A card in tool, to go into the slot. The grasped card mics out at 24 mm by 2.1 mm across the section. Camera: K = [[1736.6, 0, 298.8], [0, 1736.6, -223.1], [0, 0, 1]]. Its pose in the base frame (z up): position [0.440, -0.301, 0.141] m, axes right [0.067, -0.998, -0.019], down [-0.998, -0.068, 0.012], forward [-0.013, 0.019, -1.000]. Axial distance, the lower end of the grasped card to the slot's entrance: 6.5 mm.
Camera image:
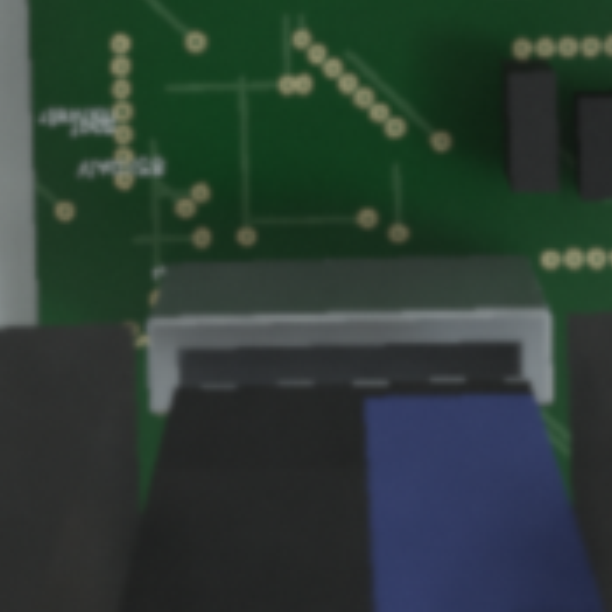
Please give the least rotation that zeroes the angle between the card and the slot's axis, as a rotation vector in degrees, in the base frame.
[0, 0, 0]

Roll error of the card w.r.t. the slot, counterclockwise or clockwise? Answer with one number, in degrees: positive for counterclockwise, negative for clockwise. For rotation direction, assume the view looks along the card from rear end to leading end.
0

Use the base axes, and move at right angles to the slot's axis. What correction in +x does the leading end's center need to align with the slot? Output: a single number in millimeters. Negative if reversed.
0.0

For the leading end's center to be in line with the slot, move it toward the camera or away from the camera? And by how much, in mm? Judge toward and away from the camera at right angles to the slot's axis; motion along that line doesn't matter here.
0.0 mm

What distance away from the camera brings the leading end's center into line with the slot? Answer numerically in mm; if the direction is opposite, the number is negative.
0.0

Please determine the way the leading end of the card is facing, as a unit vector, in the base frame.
[0.00, 0.00, -1.00]

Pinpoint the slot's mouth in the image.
(349,363)

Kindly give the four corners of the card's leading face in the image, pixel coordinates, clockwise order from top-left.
(174,385), (529,377), (530,408), (175,416)

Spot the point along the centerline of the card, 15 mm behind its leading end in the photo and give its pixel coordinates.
(354,491)

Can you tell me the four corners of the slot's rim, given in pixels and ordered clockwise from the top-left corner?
(176,348), (522,340), (523,378), (178,386)

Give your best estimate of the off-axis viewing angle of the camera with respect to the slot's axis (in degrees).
19

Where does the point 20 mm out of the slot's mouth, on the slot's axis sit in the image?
(352,480)

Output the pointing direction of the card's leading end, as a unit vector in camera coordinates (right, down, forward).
[0.02, -0.01, 1.00]

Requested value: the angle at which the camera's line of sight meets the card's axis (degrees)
20

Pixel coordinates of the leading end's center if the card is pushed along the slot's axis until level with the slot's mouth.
(351,363)

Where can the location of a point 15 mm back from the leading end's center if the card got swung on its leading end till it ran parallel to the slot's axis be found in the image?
(354,491)
